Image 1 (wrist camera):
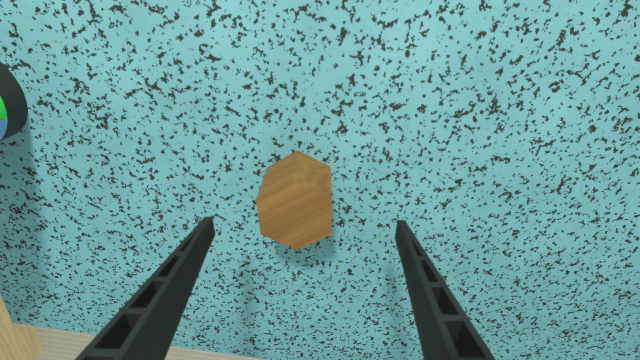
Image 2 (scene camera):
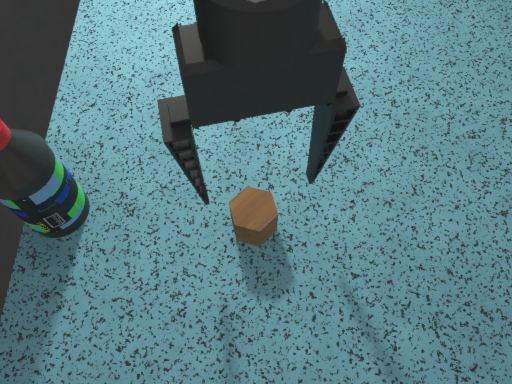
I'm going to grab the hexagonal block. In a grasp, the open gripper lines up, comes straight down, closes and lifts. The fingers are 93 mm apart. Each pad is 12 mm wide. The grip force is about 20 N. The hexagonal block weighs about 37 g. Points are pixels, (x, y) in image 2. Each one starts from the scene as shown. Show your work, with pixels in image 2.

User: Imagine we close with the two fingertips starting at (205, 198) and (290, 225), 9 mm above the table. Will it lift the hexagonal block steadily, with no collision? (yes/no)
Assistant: Way in: clear.
The fingers overlap it by 31 mm from their tips.
Width at the pads: 46 mm
Once gripped, the pads press on it about 15° from head-on.
Weight: about 37 g
Center of mass: (253, 216), 8 mm horizontally from the middle of where it's gripped
The pads can hold that.
Answer: yes

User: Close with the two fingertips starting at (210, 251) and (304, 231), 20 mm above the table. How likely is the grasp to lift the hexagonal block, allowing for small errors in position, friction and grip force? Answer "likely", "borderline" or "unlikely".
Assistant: Way in: clear.
The fingers overlap it by 20 mm from their tips.
They meet a corner or a slope.
That's too steep for friction to hold.
Answer: unlikely

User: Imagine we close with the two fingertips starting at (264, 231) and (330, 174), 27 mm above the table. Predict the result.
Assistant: Way in: a finger hits the hexagonal block at (260, 222).
Answer: A finger hits the hexagonal block on the way in.

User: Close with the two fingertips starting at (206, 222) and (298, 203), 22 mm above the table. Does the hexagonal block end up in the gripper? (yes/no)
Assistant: Way in: clear.
The fingers overlap it by 18 mm from their tips.
Width at the pads: 42 mm
Once gripped, the pads press on it head-on.
Weight: about 37 g
Center of mass: (253, 216), 4 mm horizontally from the middle of where it's gripped
The pads can hold that.
Answer: yes

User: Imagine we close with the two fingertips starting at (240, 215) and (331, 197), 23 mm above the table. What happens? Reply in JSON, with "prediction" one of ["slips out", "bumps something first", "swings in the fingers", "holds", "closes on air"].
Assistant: Way in: a finger hits the hexagonal block at (241, 213).
Answer: {"prediction": "bumps something first"}
